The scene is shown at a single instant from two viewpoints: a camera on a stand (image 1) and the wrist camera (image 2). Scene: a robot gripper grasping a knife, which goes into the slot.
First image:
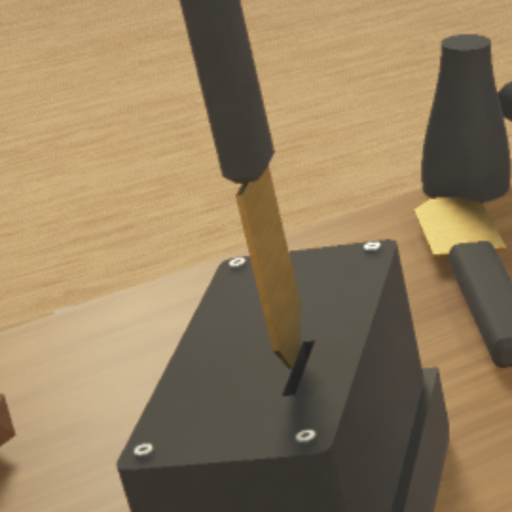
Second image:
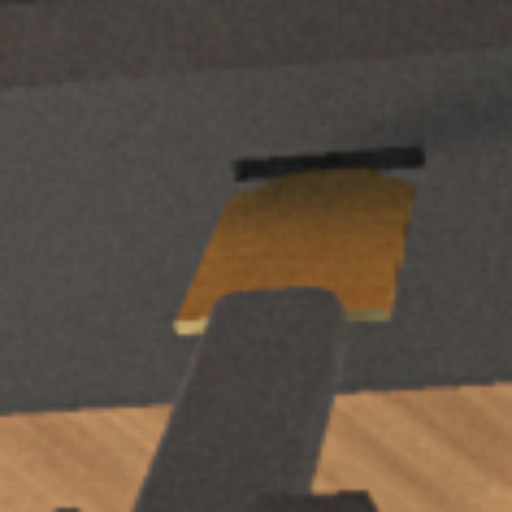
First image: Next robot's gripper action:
It's lined up and straight, so guide it straight in.
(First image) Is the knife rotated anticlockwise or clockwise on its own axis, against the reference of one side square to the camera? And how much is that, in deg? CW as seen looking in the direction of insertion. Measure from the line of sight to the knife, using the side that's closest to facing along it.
clockwise, 17 deg
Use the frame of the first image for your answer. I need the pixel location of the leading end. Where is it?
[294, 358]
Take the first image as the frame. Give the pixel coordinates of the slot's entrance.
[299, 367]
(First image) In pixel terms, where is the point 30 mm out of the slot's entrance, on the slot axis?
[268, 239]
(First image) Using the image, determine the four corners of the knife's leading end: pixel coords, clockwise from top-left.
[296, 348], [300, 348], [292, 369], [288, 369]
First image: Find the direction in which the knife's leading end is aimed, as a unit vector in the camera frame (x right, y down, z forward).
[0.22, 0.86, 0.46]
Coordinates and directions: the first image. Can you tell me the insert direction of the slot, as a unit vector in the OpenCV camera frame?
[0.22, 0.86, 0.46]
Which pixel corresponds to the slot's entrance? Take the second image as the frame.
[328, 163]
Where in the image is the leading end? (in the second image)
[329, 173]
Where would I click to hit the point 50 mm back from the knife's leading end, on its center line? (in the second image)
[271, 352]
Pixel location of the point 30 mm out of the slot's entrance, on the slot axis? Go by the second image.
[296, 262]
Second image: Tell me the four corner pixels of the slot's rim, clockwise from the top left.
[231, 160], [423, 145], [425, 167], [234, 182]
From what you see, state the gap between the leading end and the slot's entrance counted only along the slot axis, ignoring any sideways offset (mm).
2.4 mm
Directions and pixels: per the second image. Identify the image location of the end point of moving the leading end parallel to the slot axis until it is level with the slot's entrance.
[331, 166]
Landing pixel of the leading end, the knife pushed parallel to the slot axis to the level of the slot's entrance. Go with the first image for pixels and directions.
[297, 368]
